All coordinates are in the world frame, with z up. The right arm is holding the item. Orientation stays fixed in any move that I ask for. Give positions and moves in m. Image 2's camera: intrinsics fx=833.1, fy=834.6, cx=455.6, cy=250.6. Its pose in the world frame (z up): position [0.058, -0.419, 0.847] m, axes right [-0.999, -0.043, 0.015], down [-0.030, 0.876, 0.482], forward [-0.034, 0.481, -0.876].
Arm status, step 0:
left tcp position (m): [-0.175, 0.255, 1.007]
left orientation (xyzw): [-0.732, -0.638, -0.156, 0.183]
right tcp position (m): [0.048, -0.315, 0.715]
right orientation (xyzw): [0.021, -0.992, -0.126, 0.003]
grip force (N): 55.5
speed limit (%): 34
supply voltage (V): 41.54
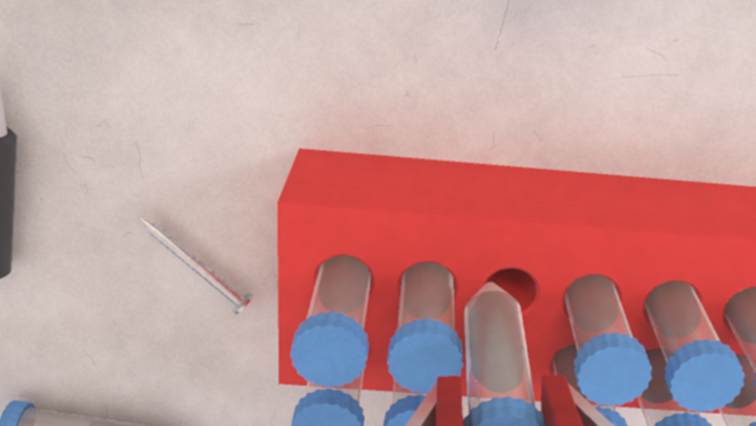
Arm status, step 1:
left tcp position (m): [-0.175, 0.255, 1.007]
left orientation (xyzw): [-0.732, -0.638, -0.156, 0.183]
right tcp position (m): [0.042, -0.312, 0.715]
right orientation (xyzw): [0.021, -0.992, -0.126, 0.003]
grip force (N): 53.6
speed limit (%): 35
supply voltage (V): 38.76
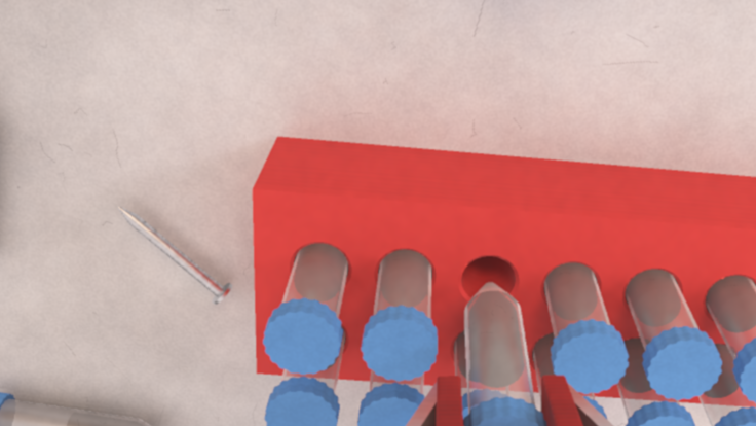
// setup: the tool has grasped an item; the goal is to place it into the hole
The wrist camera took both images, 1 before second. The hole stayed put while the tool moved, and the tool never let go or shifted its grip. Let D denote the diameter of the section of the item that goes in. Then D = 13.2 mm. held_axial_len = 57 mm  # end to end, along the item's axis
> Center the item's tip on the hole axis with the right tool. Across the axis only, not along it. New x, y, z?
[0.042, -0.310, 0.715]
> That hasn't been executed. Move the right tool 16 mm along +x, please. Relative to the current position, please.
[0.016, 0.000, 0.000]
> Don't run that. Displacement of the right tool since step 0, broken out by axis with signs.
[-0.006, 0.003, 0.000]
